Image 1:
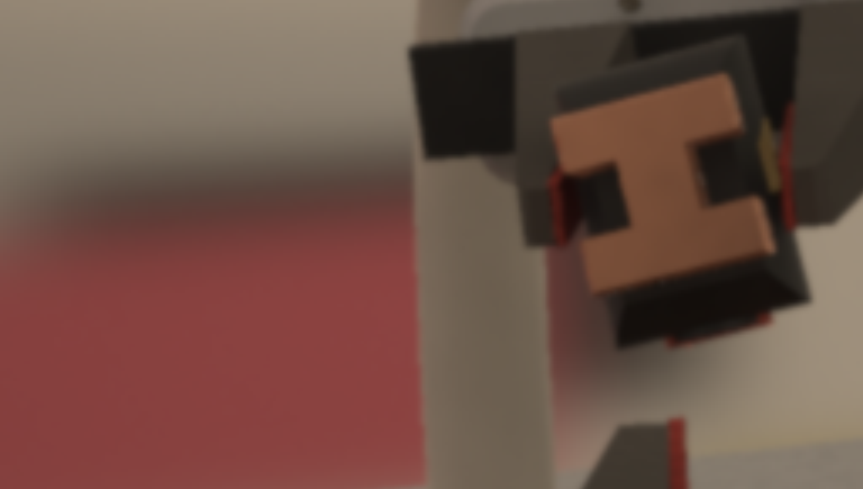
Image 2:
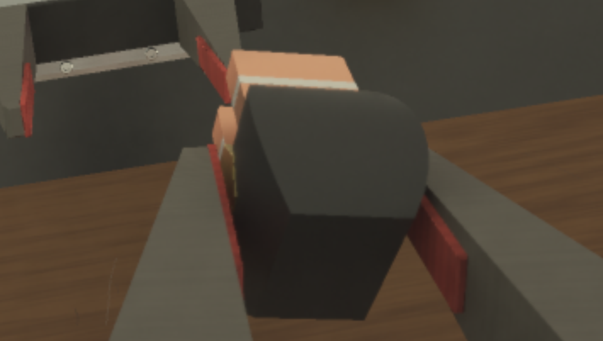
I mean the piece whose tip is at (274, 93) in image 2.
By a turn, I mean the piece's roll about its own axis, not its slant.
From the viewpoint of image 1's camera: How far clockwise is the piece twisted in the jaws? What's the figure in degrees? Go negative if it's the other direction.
-10
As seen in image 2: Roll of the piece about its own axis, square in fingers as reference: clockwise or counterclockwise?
Clockwise
